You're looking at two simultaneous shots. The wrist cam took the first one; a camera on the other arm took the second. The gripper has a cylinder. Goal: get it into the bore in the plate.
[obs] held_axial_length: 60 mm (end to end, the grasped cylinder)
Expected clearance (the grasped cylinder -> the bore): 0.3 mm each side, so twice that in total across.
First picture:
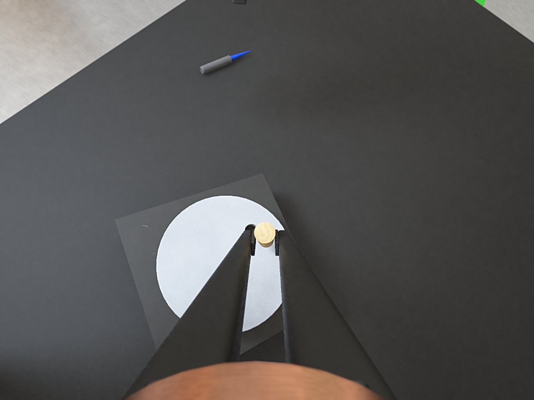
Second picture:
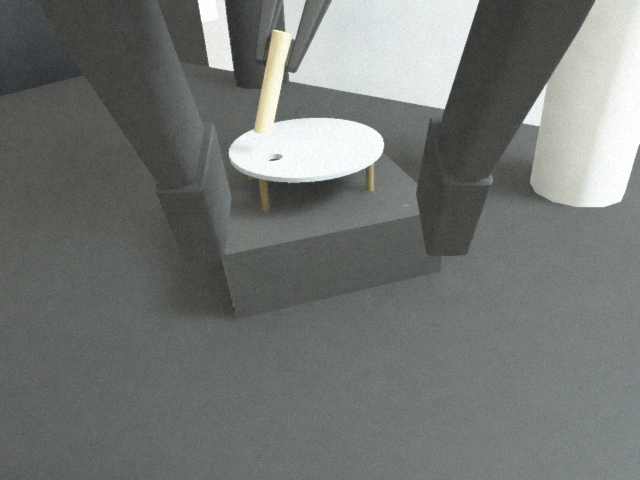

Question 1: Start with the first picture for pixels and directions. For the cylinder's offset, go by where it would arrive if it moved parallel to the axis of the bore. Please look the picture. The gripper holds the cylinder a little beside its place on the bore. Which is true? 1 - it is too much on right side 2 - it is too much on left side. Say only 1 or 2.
1

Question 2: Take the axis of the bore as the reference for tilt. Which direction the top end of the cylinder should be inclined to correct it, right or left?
It should be inclined to the right.

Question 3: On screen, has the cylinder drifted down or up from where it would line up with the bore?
Down

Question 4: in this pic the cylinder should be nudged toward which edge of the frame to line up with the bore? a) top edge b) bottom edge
a

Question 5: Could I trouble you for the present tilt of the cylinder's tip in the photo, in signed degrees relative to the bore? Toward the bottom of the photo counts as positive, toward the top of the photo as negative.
-9°

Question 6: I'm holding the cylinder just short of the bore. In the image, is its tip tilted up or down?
Up

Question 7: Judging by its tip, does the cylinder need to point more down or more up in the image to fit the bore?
down
